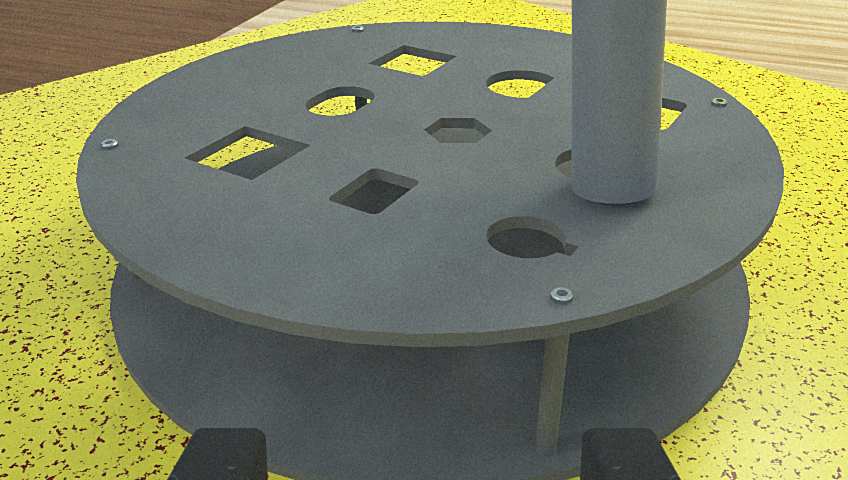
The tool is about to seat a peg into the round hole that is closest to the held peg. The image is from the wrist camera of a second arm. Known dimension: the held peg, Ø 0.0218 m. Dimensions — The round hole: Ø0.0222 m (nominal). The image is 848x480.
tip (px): x=614, y=186
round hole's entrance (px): x=595, y=164
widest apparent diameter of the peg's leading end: 86 px
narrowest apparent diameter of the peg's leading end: 33 px
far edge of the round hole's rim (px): x=598, y=147
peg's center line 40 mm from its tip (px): x=618, y=31
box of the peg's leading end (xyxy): [571, 170, 657, 203]
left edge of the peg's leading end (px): x=571, y=185
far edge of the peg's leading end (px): x=616, y=170
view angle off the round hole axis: 64°
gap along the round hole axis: 1.5 mm
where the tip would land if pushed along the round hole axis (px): x=613, y=191
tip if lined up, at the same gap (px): x=596, y=160
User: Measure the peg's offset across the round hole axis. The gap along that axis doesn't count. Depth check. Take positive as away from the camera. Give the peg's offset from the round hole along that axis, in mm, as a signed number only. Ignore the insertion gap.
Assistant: -14.2
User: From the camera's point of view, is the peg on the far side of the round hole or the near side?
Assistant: The near side
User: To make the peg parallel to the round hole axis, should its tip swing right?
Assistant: no
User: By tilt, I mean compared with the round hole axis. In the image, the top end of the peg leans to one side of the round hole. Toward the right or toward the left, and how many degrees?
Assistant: Toward the left, 6°
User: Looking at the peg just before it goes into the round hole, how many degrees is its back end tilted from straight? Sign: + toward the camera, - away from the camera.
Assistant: -4°
